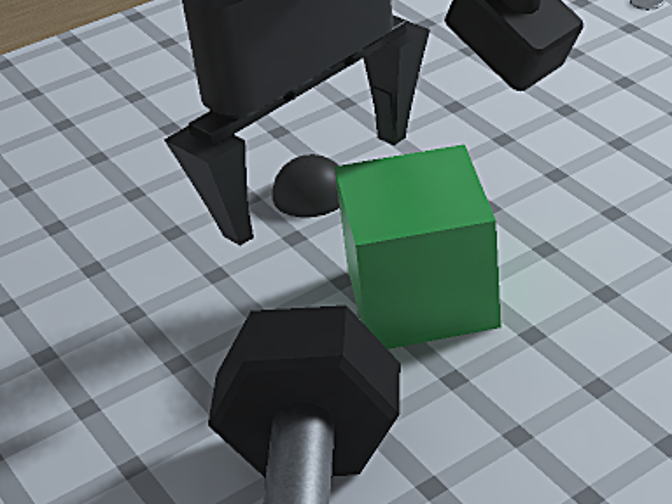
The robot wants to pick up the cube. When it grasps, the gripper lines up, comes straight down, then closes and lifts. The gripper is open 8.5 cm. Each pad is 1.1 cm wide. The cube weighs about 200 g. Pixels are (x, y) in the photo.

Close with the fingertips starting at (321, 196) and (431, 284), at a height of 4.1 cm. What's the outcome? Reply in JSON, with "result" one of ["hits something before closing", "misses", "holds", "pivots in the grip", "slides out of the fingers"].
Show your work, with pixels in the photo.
Way in: clear.
The fingers overlap it by 2.0 cm from their tips.
Width at the pads: 6.7 cm
Once gripped, the pads press on it about 15° from head-on.
Weight: about 200 g
Center of mass: (417, 246), 2.0 cm horizontally from the middle of where it's gripped
The pads can hold that.
Answer: {"result": "holds"}
